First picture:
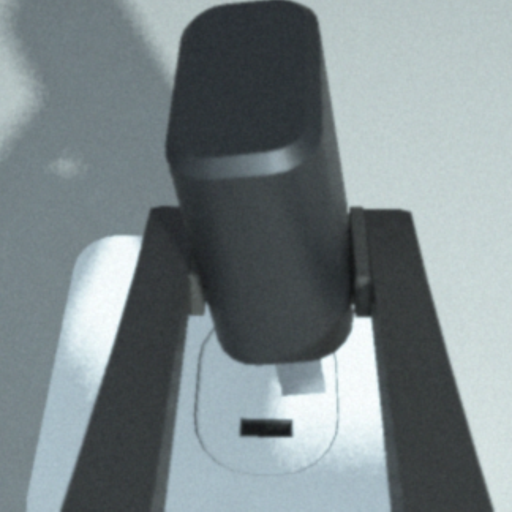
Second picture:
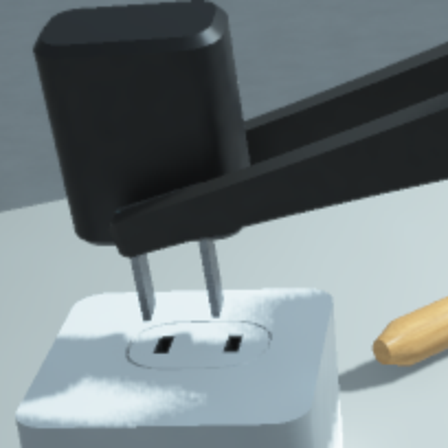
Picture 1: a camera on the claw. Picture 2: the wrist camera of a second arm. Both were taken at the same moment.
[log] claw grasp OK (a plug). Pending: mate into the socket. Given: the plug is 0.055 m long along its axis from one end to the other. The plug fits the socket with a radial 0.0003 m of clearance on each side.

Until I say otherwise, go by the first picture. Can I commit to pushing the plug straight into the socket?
Not yet. Swing the plug's top 9° right, pivoting on its lower end. Shift the plug 5.4 mm left and 3.1 mm toward the camera. Then slide it straight in.
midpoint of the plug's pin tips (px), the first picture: (304, 352)
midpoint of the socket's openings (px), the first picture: (267, 386)
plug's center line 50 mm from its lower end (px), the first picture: (250, 101)
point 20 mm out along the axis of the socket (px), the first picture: (266, 303)
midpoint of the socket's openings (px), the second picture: (198, 344)
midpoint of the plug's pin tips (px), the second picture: (184, 311)
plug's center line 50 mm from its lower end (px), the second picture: (134, 51)
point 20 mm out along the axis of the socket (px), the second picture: (186, 239)
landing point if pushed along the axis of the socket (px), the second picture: (186, 332)
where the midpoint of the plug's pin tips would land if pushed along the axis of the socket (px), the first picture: (303, 368)
